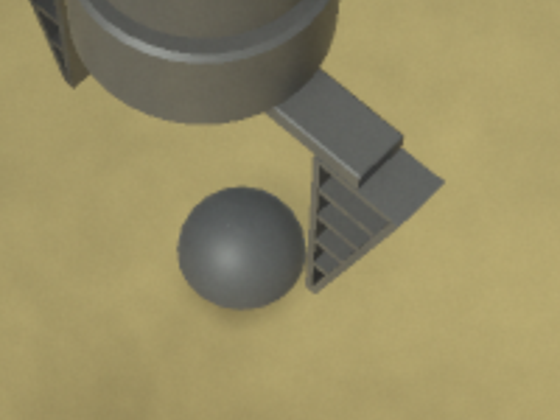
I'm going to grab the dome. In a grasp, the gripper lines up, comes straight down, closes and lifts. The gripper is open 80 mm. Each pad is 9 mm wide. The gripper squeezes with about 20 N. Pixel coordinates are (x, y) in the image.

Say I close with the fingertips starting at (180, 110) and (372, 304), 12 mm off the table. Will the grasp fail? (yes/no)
yes
